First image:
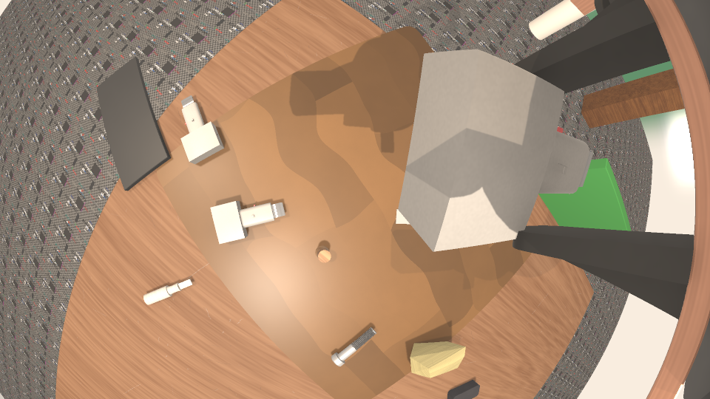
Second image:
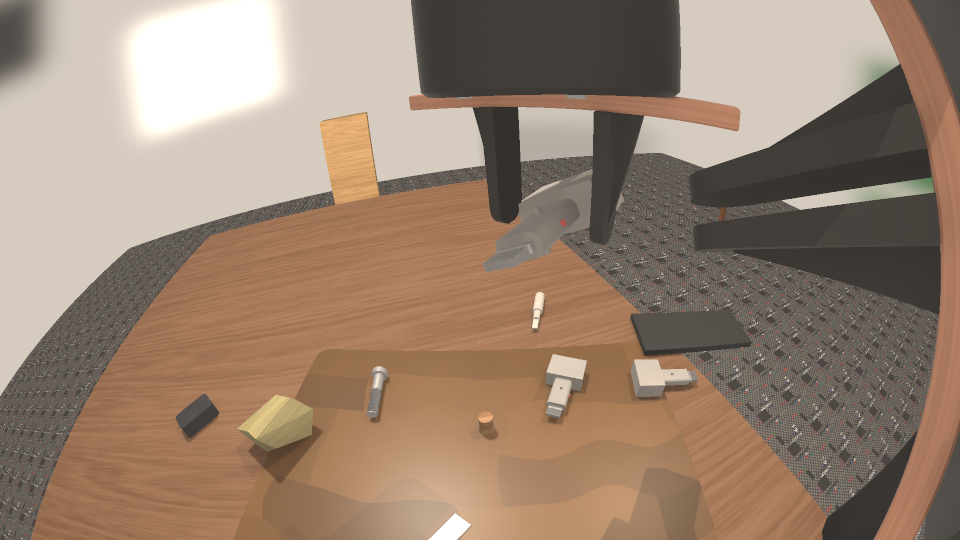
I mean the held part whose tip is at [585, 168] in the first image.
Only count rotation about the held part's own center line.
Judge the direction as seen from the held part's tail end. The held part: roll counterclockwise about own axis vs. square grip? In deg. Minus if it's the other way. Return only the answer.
-26
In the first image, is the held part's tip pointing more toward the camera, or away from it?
Away
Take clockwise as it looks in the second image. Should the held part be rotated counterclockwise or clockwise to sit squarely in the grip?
Clockwise
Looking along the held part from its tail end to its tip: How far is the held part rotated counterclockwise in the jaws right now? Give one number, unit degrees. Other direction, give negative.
-26
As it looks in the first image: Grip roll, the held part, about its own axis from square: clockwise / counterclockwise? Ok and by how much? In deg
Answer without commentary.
26° clockwise
